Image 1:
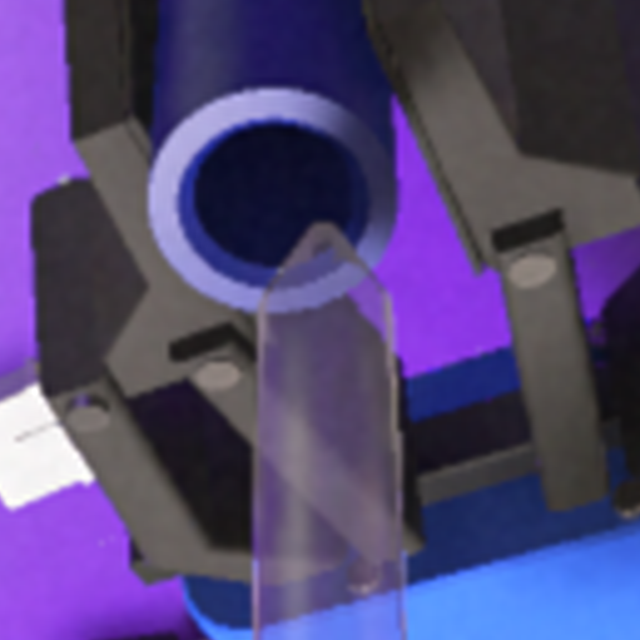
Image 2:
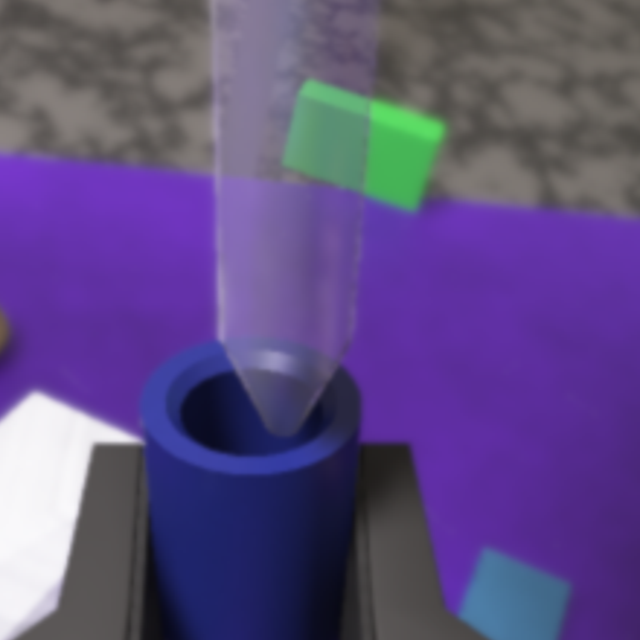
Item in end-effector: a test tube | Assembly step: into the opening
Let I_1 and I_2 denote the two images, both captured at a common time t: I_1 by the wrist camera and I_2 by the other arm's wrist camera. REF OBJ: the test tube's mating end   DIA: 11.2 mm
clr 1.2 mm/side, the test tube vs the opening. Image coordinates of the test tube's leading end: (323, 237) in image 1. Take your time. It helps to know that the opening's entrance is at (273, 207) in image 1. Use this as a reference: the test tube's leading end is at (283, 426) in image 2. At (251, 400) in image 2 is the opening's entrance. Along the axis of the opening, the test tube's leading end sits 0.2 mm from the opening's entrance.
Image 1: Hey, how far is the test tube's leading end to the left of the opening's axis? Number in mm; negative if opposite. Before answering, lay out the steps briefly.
Tip at (323, 237), opening at (273, 207)
Gap along the axis ≈ 0.2 mm
Pushed straight in, it lands at (323, 235)
Its miss has a component of 50.0 px to the right
Scale that way ≈ 11.8 px/mm
Offset = 50.0 / 11.8 = 4.2 mm
So: -4.2

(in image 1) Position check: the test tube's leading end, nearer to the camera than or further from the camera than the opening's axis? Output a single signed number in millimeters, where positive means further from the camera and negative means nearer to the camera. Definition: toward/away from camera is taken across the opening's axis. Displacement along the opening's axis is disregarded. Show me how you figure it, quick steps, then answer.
Image 1: tip at (323, 237), opening at (273, 207)
Image 2: tip at (283, 426), opening at (251, 400)
Let g be the gap along the axis, d the offset away from image 1's camera, and s the offset to the right in image 1
s ≈ 4.2 mm
In image 1 it looks 2.2 mm out along the axis: 0.59 g + 0.81 d - 0.02 s = 2.2
In image 2 it looks -2.4 mm out along the axis: 0.79 g - 0.57 d - 0.22 s = -2.4
Solving: g = 0.1 mm, d = 2.7 mm
So: 2.7

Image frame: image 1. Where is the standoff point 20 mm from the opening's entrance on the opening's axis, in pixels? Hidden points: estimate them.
(272, 373)

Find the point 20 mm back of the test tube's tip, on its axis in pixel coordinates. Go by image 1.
(326, 401)

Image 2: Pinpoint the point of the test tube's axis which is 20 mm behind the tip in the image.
(288, 225)

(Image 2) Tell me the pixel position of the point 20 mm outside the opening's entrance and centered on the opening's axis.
(251, 200)

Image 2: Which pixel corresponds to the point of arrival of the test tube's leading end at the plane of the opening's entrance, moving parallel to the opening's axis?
(283, 428)
